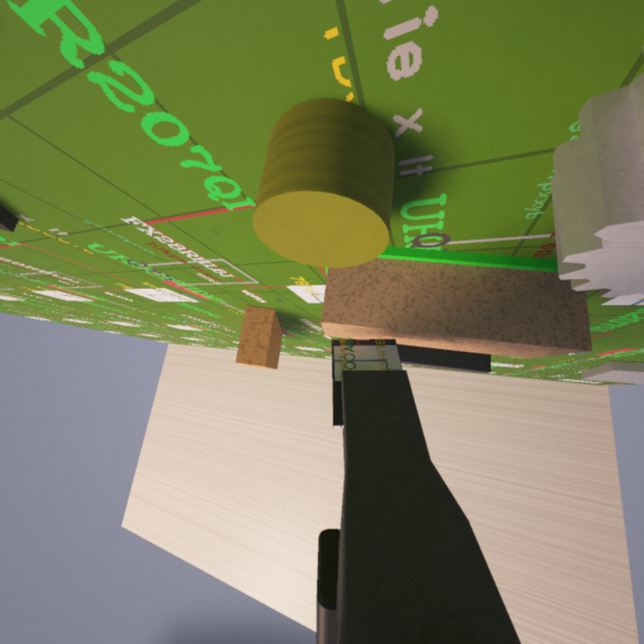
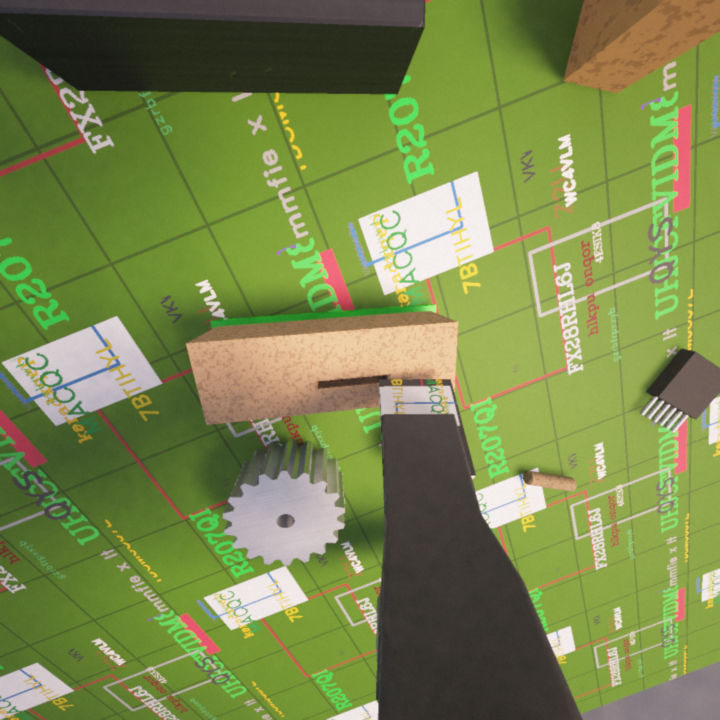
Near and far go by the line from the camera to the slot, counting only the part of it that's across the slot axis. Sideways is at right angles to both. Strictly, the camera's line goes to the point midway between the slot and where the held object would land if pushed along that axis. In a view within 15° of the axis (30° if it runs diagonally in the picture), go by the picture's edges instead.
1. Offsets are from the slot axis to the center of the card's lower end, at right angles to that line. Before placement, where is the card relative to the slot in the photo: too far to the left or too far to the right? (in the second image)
It's too far to the right.
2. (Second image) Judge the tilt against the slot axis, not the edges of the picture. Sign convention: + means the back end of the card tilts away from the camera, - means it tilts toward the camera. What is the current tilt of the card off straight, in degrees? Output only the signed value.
+25
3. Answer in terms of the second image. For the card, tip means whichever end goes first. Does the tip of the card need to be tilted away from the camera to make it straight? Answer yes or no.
yes
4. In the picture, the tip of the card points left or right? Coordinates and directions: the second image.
right
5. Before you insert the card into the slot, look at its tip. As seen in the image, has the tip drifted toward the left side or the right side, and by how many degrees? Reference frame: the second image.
The right side, 18 degrees
